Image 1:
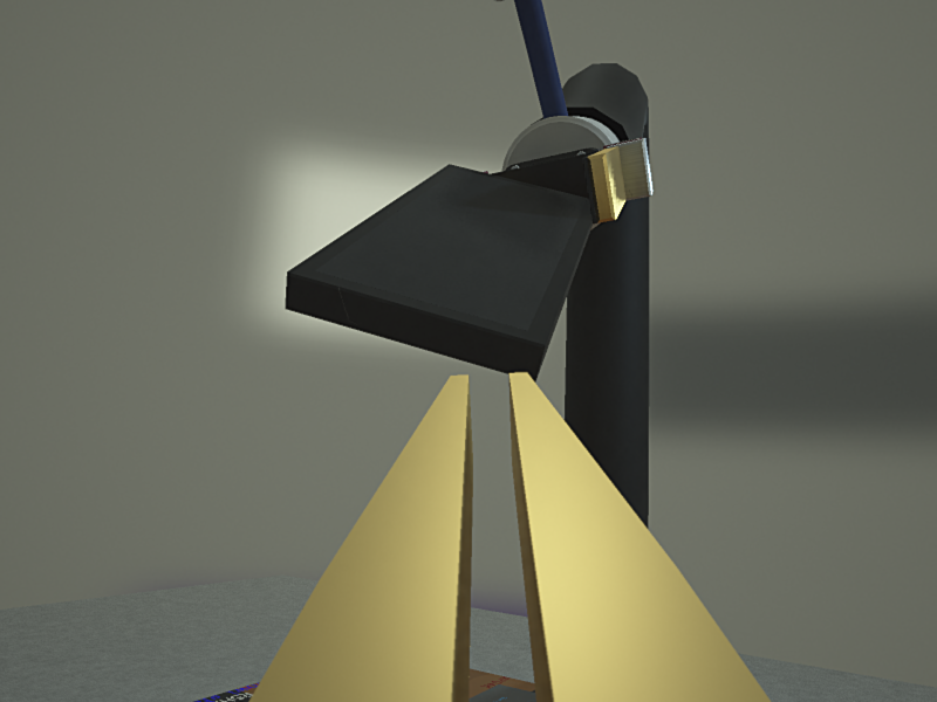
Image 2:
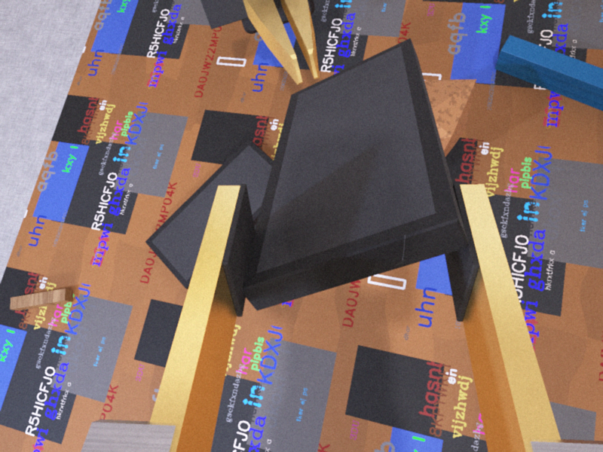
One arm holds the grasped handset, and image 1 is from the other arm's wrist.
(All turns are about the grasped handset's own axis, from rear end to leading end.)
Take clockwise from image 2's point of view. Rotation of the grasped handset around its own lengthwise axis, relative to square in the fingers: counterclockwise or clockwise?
Counterclockwise

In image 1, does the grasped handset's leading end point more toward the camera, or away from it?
Toward

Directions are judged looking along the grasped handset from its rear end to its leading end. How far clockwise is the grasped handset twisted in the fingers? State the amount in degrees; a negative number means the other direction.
-25

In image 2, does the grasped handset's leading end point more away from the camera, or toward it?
Away

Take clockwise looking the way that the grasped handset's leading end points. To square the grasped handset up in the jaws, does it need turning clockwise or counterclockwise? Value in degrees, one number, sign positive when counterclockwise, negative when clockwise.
-25
